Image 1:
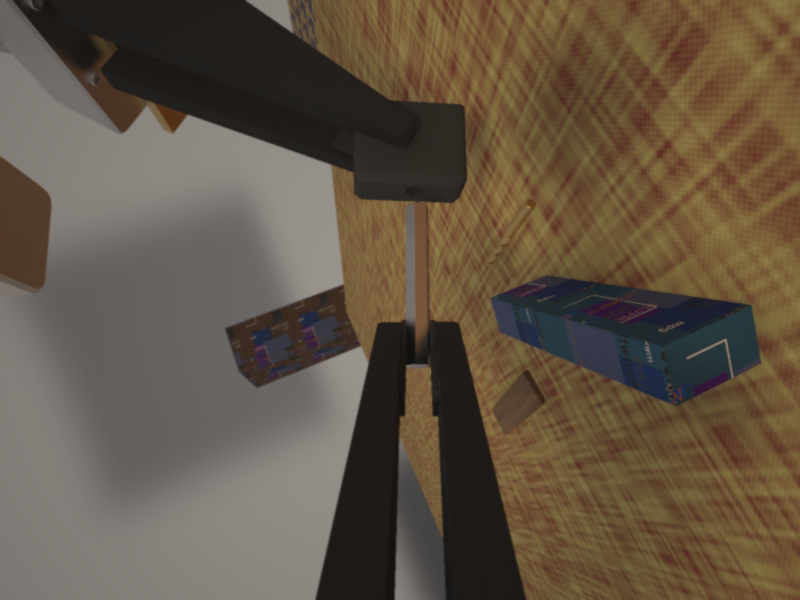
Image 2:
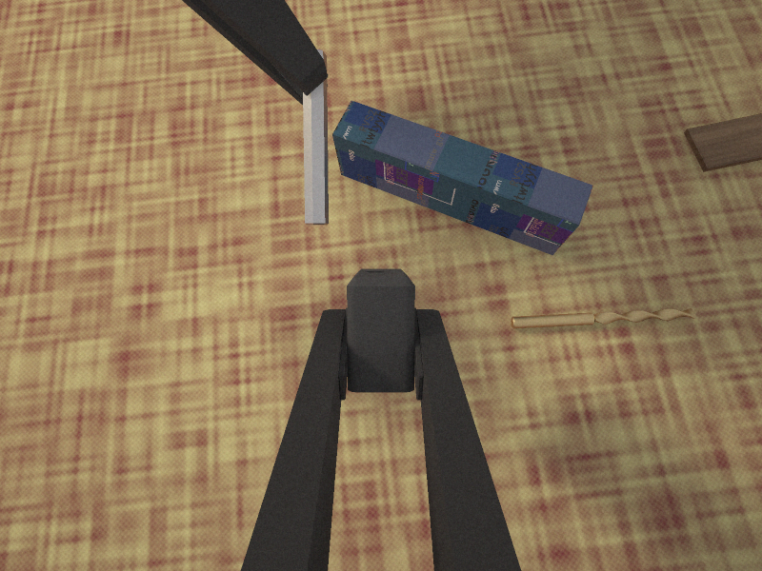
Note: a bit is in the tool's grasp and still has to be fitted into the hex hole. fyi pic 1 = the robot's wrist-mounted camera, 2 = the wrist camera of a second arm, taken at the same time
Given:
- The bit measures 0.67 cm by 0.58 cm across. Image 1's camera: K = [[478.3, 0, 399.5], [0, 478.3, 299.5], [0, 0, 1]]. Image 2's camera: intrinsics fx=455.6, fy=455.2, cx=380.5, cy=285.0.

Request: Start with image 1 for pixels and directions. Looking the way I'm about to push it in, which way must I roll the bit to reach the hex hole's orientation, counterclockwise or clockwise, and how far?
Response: Clockwise, 19°.

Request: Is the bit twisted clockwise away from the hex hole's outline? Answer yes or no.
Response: No

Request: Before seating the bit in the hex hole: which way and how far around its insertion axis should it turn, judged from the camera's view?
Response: clockwise 19°

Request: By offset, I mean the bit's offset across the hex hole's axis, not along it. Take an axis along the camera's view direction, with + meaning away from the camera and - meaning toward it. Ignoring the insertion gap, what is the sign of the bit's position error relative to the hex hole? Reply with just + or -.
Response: -
